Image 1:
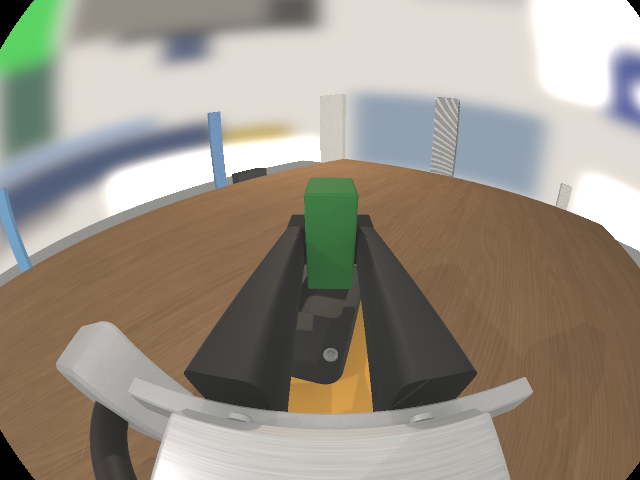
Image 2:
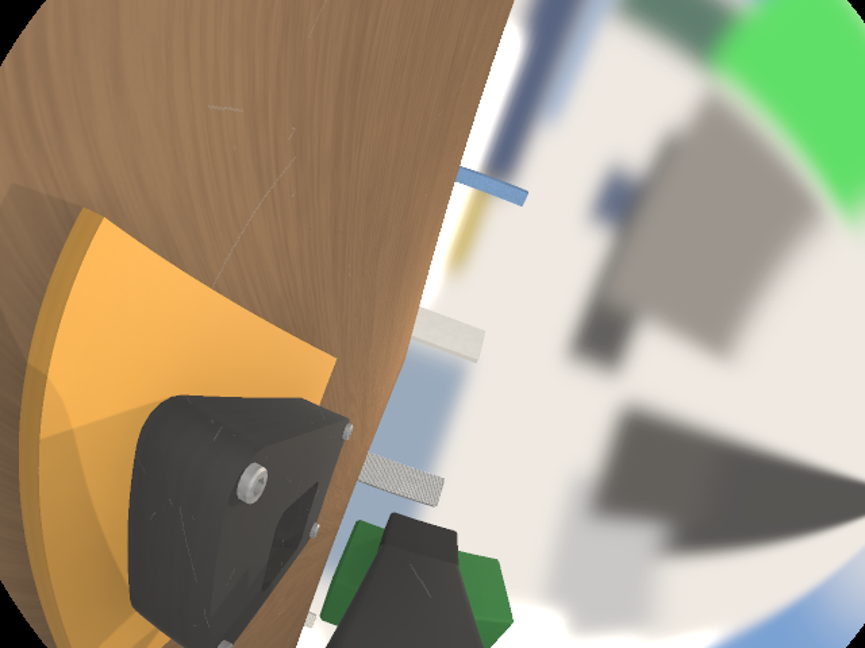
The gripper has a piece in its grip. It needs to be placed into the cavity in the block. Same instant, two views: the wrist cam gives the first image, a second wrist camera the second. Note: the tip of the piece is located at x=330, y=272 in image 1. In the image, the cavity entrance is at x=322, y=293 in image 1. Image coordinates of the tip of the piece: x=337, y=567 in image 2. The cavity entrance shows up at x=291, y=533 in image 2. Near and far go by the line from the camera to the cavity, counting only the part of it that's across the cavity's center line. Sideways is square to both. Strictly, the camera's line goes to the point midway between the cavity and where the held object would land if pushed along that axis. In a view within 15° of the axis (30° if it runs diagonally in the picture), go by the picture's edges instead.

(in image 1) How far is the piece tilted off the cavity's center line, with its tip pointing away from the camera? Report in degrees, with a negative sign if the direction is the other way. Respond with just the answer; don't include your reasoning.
0
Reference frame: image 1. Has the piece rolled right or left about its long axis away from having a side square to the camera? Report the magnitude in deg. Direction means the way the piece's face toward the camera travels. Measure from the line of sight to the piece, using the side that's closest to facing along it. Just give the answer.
0°
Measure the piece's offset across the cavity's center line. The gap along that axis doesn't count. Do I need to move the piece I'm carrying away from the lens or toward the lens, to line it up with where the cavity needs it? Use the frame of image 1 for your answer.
I need to move it away from the lens.
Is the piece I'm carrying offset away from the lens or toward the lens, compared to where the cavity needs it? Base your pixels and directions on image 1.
It's offset toward the lens.
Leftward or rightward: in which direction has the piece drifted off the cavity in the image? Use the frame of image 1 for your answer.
Rightward
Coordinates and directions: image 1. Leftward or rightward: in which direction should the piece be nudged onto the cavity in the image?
Leftward
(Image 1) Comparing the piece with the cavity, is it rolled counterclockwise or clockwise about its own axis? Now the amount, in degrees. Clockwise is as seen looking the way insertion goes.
Counterclockwise, 14°
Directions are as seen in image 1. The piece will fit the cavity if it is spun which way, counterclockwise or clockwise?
clockwise
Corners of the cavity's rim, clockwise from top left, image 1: x=308, y=272, x=352, y=278, x=339, y=319, x=287, y=309
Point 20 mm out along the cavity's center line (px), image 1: x=321, y=264
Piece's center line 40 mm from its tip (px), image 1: x=331, y=200
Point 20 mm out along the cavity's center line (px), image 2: x=357, y=560
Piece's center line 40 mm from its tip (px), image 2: x=469, y=604
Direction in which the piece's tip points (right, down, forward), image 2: [-0.93, -0.36, -0.02]
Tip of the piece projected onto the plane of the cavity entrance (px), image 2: x=287, y=546
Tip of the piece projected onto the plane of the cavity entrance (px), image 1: x=330, y=295
